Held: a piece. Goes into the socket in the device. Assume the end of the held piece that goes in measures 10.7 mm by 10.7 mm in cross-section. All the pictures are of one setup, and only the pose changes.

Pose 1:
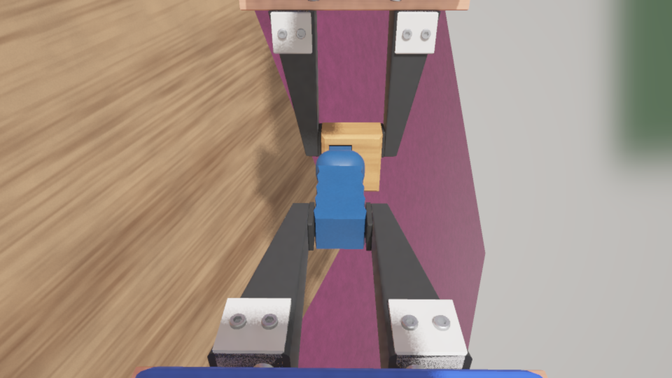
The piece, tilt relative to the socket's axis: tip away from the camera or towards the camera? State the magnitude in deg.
0°
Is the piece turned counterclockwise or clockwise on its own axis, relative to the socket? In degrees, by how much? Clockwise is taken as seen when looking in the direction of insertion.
0°
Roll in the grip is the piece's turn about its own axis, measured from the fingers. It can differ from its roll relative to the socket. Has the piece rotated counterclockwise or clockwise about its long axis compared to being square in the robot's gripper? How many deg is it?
0°
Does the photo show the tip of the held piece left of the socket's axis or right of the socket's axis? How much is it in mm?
0.0 mm
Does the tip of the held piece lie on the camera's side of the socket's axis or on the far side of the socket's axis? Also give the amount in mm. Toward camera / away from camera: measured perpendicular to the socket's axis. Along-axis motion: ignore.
0.0 mm
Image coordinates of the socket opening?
[340, 155]
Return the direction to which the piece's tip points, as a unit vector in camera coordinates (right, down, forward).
[0.01, -0.55, 0.84]

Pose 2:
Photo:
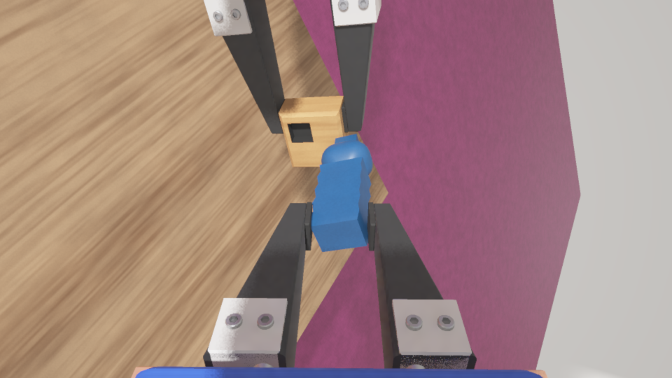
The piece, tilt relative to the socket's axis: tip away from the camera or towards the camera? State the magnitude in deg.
away, 3°
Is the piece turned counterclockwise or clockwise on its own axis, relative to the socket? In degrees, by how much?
counterclockwise, 9°
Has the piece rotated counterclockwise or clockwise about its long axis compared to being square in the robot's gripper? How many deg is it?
counterclockwise, 17°
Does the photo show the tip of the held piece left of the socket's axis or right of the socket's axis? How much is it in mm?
right, 24.4 mm
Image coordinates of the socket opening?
[300, 133]
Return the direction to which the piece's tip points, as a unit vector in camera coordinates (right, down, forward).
[0.09, -0.64, 0.76]

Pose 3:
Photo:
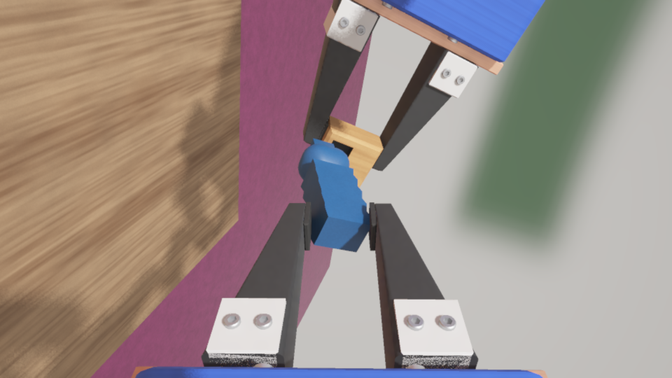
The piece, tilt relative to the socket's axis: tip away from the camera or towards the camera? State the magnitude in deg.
towards, 3°
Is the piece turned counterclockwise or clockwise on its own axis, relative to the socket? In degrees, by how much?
counterclockwise, 3°
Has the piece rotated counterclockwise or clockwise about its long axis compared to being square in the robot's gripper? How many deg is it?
clockwise, 23°
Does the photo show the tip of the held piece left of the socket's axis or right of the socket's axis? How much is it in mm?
left, 9.5 mm
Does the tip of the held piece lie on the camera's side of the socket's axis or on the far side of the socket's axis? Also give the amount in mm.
camera's side, 5.6 mm
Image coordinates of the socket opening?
[338, 153]
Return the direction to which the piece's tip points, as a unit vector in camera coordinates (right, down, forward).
[-0.18, -0.60, 0.78]

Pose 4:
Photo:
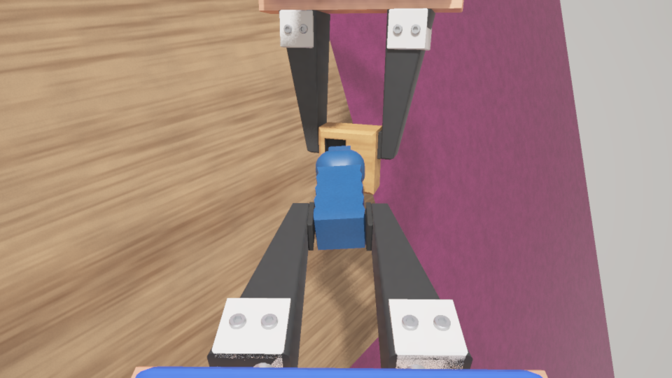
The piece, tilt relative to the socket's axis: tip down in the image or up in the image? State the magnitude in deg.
up, 13°
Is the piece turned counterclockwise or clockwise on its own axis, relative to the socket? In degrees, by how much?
counterclockwise, 3°
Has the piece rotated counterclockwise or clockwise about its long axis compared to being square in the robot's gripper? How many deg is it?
counterclockwise, 4°
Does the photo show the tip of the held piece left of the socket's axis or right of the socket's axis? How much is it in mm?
right, 4.2 mm
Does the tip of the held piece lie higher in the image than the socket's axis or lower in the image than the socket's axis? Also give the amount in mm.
lower, 1.4 mm
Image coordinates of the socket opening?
[335, 149]
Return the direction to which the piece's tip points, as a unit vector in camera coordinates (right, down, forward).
[0.01, -0.55, 0.84]

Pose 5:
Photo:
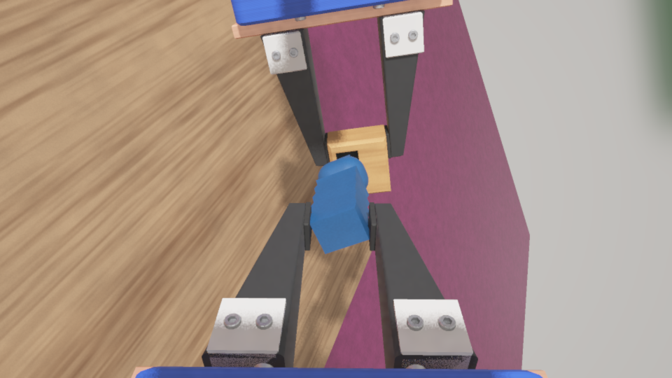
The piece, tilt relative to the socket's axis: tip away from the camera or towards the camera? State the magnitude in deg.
away, 7°
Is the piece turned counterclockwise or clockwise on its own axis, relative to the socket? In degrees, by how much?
counterclockwise, 15°
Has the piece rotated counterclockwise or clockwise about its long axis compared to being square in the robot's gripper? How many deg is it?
counterclockwise, 23°
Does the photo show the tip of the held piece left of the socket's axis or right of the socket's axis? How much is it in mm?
left, 2.1 mm
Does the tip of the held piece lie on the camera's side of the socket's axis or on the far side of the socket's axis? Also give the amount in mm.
far side, 0.3 mm
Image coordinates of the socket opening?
[348, 161]
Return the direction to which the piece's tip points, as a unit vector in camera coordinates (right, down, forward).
[0.04, -0.44, 0.90]

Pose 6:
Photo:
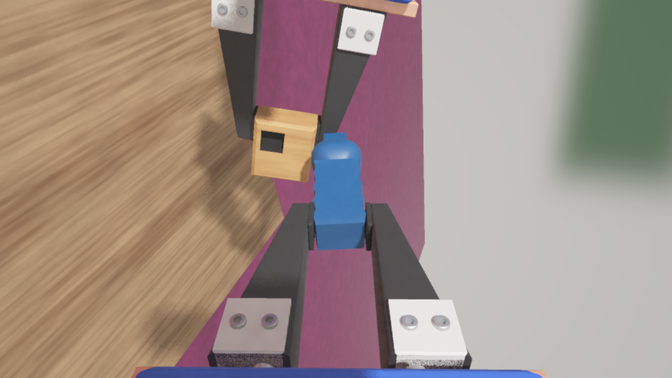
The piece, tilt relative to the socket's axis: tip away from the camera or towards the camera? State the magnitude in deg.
towards, 5°
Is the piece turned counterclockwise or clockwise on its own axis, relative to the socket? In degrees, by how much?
counterclockwise, 12°
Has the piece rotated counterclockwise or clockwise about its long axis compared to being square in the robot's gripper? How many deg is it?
counterclockwise, 2°
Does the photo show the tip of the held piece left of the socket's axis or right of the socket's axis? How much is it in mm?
right, 30.6 mm
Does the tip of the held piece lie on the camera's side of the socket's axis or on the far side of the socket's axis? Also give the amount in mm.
camera's side, 5.0 mm
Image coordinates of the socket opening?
[272, 142]
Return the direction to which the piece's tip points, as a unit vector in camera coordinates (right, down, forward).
[-0.03, -0.67, 0.74]

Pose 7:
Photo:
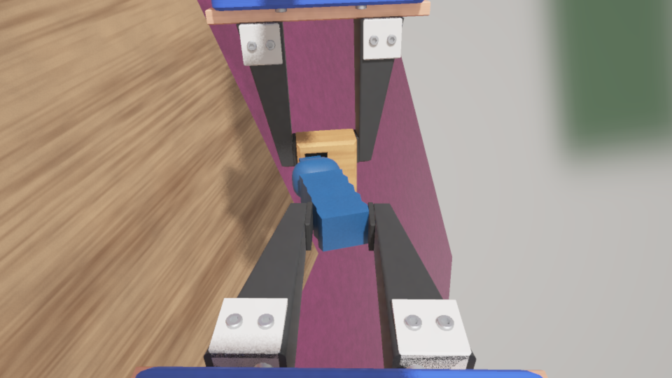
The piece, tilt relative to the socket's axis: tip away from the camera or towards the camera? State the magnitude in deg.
away, 3°
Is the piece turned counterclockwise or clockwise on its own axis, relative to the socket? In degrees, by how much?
clockwise, 1°
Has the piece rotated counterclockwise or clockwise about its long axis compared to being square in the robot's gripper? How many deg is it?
counterclockwise, 1°
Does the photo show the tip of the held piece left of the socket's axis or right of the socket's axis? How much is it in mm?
left, 3.6 mm
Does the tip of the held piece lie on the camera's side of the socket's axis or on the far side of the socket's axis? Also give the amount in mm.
far side, 0.7 mm
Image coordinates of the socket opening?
[316, 163]
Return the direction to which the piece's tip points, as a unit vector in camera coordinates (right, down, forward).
[-0.27, -0.44, 0.85]

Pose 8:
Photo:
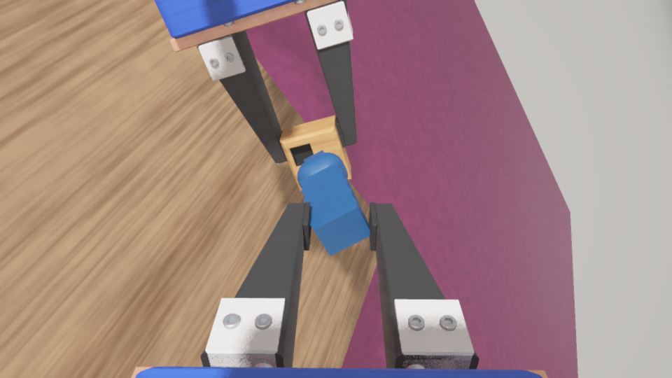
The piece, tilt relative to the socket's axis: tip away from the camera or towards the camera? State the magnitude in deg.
away, 6°
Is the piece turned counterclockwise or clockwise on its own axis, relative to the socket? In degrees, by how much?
counterclockwise, 9°
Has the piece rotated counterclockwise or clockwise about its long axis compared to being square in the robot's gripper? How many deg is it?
counterclockwise, 25°
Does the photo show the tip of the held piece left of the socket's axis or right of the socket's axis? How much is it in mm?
right, 8.1 mm
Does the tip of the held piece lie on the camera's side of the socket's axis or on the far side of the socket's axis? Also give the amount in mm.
camera's side, 3.8 mm
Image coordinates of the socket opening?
[302, 155]
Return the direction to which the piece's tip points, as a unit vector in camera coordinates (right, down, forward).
[-0.19, -0.48, 0.86]
